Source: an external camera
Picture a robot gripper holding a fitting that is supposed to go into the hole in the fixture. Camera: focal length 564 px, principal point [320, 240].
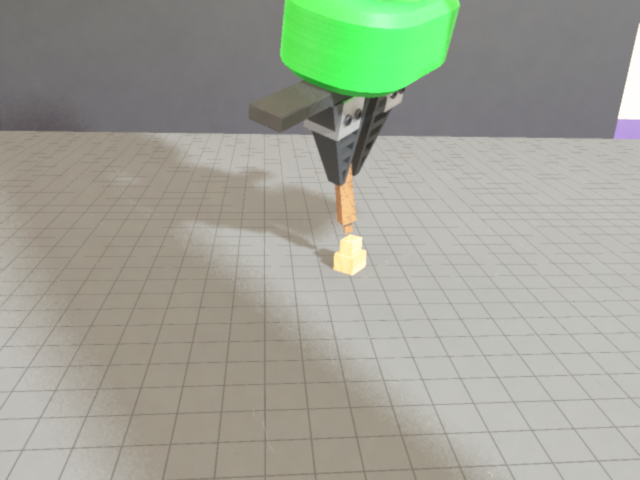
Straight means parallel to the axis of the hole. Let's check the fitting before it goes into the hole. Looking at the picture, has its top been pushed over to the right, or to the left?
Left
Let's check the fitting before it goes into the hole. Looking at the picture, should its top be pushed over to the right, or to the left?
Right
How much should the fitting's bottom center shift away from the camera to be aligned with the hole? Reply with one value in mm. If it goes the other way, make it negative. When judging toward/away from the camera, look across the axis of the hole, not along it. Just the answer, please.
-1
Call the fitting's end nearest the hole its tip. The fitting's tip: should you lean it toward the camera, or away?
toward
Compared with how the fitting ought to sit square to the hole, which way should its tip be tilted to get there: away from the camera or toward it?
Toward it
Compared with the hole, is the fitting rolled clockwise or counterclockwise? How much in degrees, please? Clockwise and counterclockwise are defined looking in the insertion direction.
Unclear from this view: somewhere between 66° clockwise and 16° clockwise. I'd look again from closer, or from another side.
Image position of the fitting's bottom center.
[347, 231]
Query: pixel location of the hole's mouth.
[351, 238]
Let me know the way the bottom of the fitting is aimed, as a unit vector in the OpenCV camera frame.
[0.10, 0.83, 0.55]
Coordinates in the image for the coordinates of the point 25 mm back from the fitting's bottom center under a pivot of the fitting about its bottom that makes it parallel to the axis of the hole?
[350, 184]
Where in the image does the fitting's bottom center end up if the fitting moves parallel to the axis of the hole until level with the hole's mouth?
[347, 237]
